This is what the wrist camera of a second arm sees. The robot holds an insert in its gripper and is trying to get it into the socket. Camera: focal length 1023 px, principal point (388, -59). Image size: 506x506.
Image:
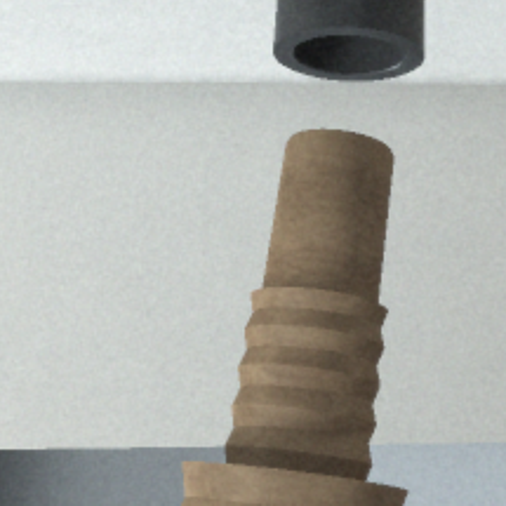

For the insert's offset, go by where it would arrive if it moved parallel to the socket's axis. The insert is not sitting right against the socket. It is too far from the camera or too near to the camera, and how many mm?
Too far from the camera, by 4.4 mm.
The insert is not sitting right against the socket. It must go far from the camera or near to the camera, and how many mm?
Near to the camera, by 4.4 mm.
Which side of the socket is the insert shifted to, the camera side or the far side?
The far side, 4.4 mm.
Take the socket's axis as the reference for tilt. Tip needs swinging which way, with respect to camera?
Toward the camera.
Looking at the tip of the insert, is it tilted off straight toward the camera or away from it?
Away
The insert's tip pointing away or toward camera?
away
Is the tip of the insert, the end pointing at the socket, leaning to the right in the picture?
Yes
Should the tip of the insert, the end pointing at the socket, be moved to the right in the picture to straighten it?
No
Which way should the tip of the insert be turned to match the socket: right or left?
Left
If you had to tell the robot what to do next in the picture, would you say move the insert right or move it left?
I'd say move it right.
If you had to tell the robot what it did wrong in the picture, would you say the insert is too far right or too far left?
I'd say it's too far left.
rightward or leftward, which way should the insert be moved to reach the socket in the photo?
rightward
